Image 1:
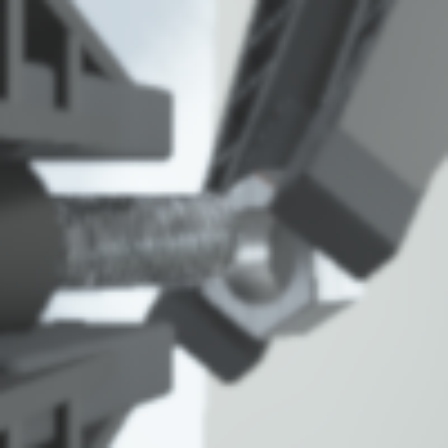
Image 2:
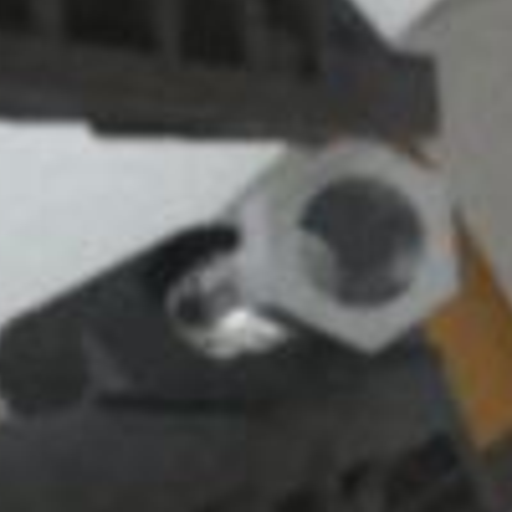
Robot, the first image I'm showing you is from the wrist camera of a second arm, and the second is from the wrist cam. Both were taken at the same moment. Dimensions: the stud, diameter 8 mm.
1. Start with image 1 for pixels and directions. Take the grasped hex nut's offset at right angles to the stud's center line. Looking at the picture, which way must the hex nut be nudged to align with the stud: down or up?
Up
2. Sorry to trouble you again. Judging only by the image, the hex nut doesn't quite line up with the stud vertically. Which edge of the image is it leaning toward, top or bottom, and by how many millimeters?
Bottom, 1.7 mm
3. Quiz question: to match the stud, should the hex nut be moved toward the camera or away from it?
Toward it
